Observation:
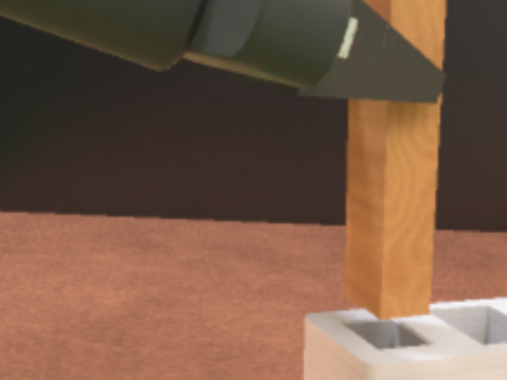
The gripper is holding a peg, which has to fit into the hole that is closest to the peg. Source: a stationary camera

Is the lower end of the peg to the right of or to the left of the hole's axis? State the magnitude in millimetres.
0.7 mm left
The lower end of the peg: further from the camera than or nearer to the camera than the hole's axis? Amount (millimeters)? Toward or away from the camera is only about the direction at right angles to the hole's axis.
Unclear from this view: somewhere between 10.0 mm nearer and 3.0 mm further. I'd look again from closer, or from another side.
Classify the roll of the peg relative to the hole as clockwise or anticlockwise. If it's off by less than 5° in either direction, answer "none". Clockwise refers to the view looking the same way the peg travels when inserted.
none
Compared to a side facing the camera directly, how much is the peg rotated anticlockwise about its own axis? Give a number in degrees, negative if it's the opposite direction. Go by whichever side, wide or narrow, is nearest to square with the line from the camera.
26
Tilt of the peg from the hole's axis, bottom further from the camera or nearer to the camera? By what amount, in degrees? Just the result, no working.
2° further
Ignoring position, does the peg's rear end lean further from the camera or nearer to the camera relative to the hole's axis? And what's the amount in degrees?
2° nearer
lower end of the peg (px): (386, 304)
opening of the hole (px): (386, 332)
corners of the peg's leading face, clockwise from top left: (344, 295), (391, 290), (429, 314), (380, 320)
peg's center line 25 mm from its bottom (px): (388, 240)
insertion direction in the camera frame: [-0.06, 0.94, 0.33]
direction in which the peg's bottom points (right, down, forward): [-0.05, 0.93, 0.35]
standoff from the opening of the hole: 11.1 mm
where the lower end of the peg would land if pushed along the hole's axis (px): (384, 332)
